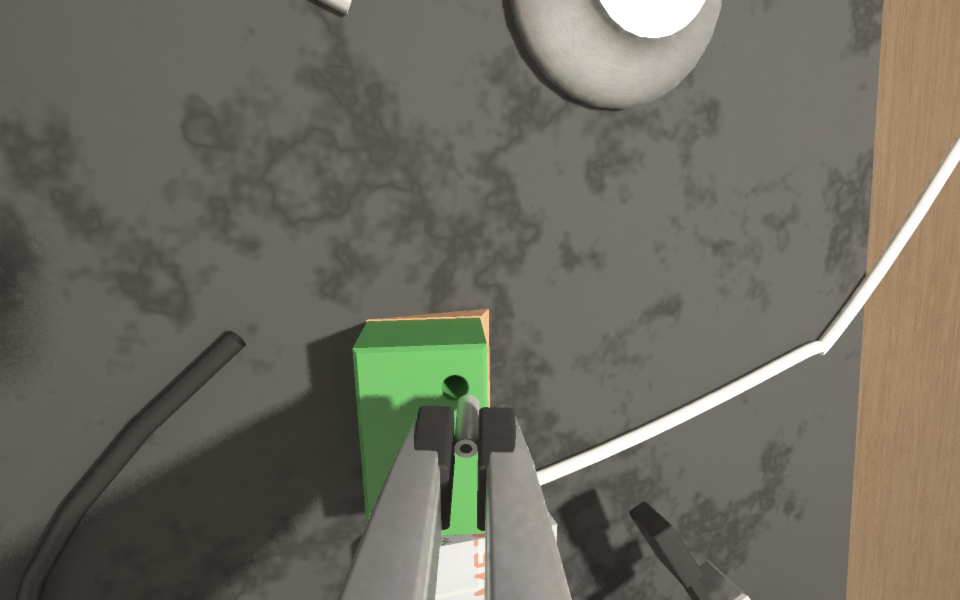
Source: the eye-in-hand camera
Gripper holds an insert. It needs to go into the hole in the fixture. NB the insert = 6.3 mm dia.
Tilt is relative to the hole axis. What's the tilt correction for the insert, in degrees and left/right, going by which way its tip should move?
5° left
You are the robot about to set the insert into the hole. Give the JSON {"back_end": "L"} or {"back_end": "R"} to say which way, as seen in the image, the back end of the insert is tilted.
{"back_end": "L"}
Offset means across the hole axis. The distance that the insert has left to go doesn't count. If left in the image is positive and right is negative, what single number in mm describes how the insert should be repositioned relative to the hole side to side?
+3.6 mm
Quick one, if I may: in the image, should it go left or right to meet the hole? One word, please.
left
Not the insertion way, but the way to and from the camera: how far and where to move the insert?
2.4 mm closer to the camera
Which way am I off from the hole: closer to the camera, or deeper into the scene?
Deeper into the scene.
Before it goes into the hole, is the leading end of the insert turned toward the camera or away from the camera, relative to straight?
toward
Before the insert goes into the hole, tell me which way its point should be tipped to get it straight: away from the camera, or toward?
Away
